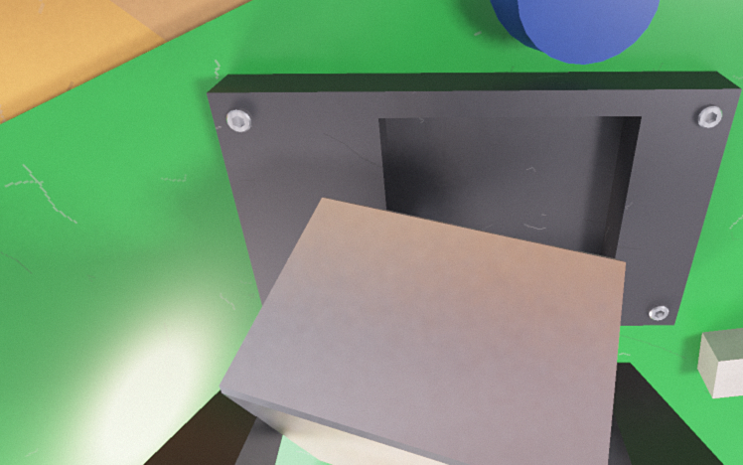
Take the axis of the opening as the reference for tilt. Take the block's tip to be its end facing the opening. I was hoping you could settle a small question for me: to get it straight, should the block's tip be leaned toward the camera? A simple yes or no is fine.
No
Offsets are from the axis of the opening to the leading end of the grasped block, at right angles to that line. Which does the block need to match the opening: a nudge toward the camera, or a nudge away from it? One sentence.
It needs a nudge toward the camera.
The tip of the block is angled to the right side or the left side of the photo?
It is angled to the right side.
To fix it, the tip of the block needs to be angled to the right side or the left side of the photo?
It needs to be angled to the left side.
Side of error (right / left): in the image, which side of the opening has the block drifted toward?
Left
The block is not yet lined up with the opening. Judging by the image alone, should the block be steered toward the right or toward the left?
Toward the right
